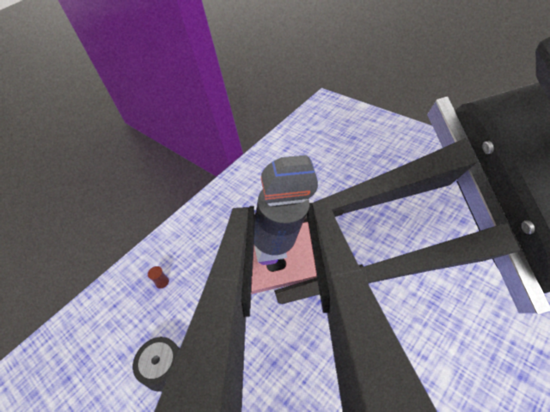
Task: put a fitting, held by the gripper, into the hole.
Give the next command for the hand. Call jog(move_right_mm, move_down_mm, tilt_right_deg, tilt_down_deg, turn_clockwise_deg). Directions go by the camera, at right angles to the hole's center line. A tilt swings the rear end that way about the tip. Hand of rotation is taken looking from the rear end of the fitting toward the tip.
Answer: jog(3.9, 0.3, -4, 13, -3)
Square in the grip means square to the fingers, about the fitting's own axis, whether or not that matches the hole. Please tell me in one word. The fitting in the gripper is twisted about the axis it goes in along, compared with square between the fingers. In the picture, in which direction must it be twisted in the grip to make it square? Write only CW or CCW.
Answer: CW
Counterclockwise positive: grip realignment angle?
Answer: -10°
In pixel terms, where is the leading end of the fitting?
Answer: (267, 259)
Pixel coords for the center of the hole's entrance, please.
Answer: (276, 264)
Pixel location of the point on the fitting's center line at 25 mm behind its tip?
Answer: (276, 227)
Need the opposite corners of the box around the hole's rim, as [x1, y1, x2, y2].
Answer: [266, 257, 286, 272]
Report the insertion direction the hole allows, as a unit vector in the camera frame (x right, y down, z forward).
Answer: [-0.06, 0.30, 0.95]
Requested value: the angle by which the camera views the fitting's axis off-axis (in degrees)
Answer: 24°
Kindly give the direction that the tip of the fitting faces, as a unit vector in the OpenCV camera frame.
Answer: [-0.12, 0.51, 0.85]
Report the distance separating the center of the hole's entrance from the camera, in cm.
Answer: 14.9 cm
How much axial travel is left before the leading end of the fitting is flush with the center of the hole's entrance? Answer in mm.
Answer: Unclear from nearly end-on: probably 6 to 22 mm. A look from the side would help.
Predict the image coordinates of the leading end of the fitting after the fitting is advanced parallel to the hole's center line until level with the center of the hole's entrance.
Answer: (266, 263)
